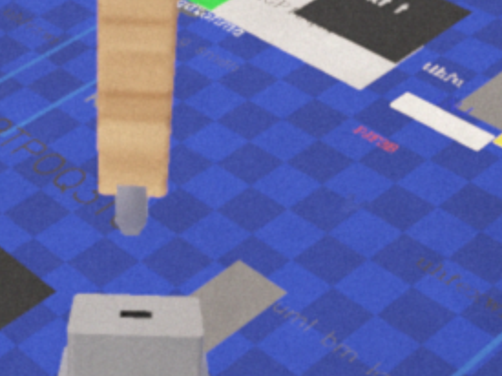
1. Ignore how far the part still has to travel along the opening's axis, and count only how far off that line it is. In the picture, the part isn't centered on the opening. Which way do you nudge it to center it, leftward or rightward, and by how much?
Rightward, 1.0 mm
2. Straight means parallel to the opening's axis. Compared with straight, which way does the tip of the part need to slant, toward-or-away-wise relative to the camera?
Toward the camera
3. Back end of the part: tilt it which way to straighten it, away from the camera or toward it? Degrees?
Away from the camera, 9°
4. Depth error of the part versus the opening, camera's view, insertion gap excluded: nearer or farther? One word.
nearer
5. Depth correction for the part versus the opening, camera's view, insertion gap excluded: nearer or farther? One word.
farther
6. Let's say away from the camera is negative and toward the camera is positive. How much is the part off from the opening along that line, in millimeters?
+6.5 mm
